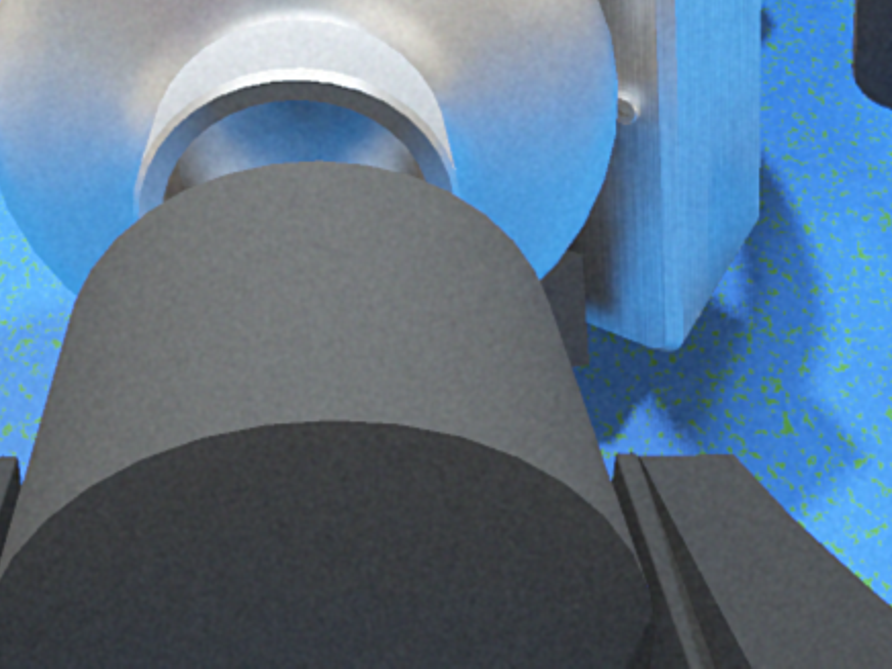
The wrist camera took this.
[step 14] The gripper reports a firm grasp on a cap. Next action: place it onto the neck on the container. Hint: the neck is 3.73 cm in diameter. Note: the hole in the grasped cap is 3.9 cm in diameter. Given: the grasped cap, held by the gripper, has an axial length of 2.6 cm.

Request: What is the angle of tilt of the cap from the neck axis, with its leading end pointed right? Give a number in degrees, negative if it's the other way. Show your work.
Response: Leading end at (311, 366)
20 mm back along its center line: (318, 583)
If it were straight, that would be at (310, 576)
The difference has a component of 8.0 px right
At about 14.13 px/mm, that's 8.0 / 14.13 = 0.6 mm
Its back end leans asin(0.6 / 20) = 2° that way, so its leading end points left
Answer: -2

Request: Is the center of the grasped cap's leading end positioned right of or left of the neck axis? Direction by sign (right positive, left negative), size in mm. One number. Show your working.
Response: Leading end at (311, 366), neck at (297, 220)
Gap along the axis ≈ 23.5 mm
Pushed straight on, it lands at (312, 210)
Its miss has a component of 15.2 px right
Scale that way ≈ 8.88 px/mm
Offset = 15.2 / 8.88 = 1.7 mm
Answer: 1.7

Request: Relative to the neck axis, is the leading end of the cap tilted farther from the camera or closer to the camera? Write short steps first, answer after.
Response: If it were straight, the cap would be seen about 43° from end-on
It's seen about 45° from end-on
Its back end leans 45 - 43 = 2° farther from the camera, so its leading end points closer to the camera
Answer: closer

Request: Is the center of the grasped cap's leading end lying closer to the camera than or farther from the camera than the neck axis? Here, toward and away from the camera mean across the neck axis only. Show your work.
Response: Leading end at (311, 366), neck at (297, 220)
Gap along the axis ≈ 23.5 mm
Pushed straight on, it lands at (312, 210)
Its miss has a component of 9.9 px closer to the camera
Scale that way ≈ 7.54 px/mm
Offset = 9.9 / 7.54 = 1.3 mm
Answer: closer

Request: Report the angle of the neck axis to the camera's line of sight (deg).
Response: 35°

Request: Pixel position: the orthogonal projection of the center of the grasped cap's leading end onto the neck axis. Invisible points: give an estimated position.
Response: (292, 377)
